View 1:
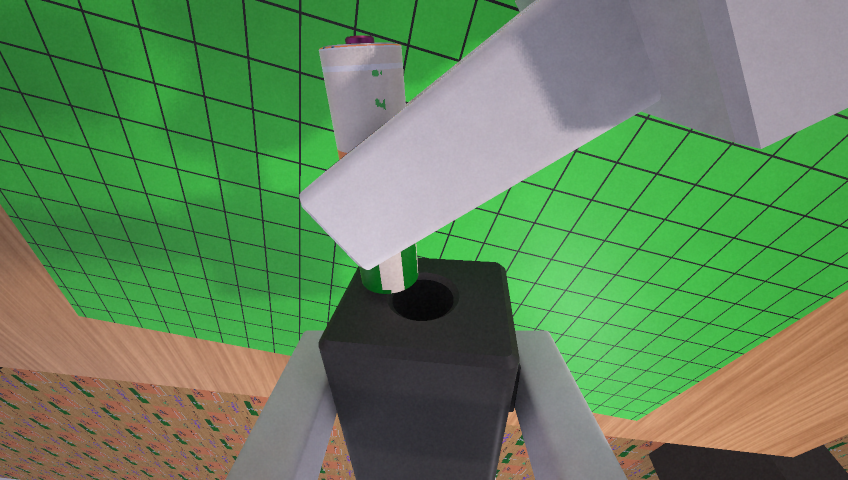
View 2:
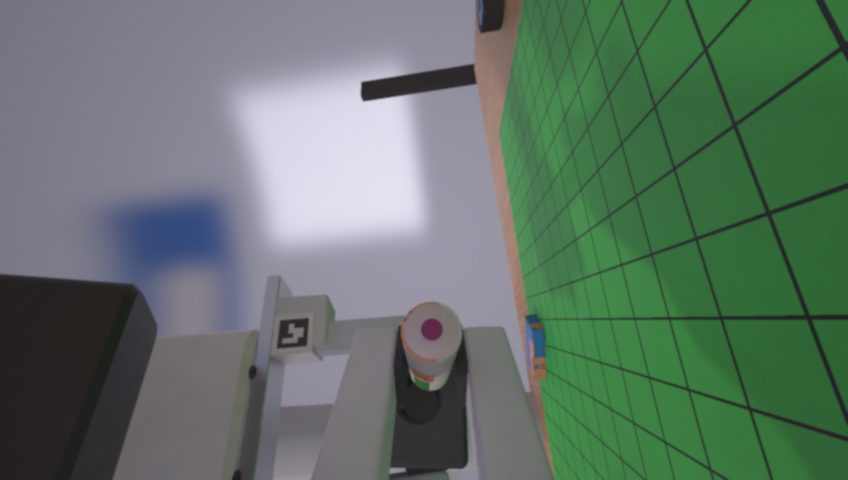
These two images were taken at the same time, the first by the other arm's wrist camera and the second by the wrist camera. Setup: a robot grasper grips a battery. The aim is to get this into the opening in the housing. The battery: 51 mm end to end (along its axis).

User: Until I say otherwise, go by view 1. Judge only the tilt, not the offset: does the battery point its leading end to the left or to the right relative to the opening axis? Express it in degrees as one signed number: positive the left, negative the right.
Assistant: -1.8

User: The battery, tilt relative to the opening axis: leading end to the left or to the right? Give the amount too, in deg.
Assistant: 1.8 degrees right

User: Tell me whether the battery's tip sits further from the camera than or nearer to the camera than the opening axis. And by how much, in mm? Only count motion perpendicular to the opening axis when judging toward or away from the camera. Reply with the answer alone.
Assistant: 5.9 mm further

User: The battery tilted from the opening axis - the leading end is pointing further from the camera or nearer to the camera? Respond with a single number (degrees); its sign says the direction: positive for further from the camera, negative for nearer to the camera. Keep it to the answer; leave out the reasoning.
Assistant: -1.2

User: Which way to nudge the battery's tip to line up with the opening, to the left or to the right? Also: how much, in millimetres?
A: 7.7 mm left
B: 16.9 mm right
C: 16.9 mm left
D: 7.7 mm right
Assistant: D

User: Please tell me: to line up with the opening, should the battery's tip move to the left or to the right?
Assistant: Right
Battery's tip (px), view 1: (390, 276)
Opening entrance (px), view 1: (422, 294)
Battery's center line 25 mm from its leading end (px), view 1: (378, 182)
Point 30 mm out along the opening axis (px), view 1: (419, 174)
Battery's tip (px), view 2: (429, 369)
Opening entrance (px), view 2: (418, 396)
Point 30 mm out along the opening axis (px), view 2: (414, 388)
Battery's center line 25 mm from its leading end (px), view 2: (430, 354)
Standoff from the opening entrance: 1.5 mm
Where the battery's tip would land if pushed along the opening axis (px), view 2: (429, 370)
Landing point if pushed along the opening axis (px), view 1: (390, 281)
